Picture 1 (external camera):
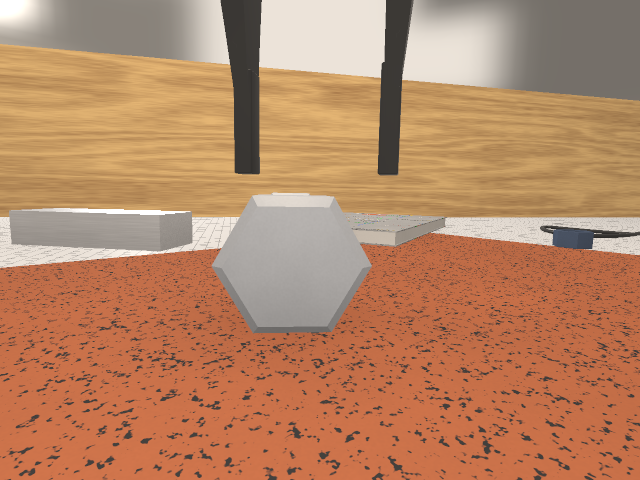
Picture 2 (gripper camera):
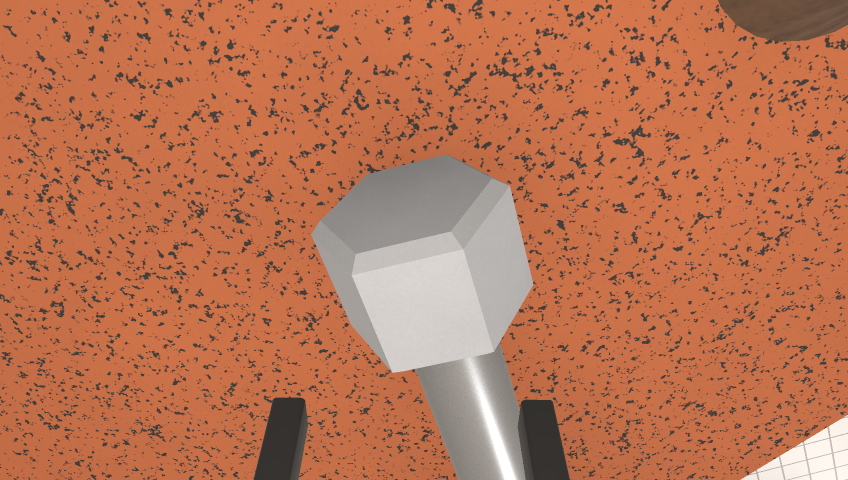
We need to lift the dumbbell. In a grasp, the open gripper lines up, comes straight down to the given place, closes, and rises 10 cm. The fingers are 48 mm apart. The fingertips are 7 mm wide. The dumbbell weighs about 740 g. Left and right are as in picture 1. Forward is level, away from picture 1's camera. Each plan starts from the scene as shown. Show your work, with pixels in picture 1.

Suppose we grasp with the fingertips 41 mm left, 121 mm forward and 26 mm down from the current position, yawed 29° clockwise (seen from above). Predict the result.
Open fingertips: (237, 216) and (282, 220)
Their height above the table: 24 mm
Way in: a finger hits the dumbbell at (288, 193).
Answer: A finger hits the dumbbell on the way in.

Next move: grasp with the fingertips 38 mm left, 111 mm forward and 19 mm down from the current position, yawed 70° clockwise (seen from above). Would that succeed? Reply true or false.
Open fingertips: (260, 207) and (260, 211)
Their height above the table: 30 mm
Way in: clear.
The fingers overlap it by 4 mm from their tips.
They meet a corner or a slope.
That's too steep for friction to hold.
Answer: false

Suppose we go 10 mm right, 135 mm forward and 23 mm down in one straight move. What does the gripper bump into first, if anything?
Path of the gripper's tip: (315, 174) to (330, 214)
Height above the table: 50 mm to 26 mm
After 87 mm, a finger hits the dumbbell at (281, 197).
Answer: The dumbbell
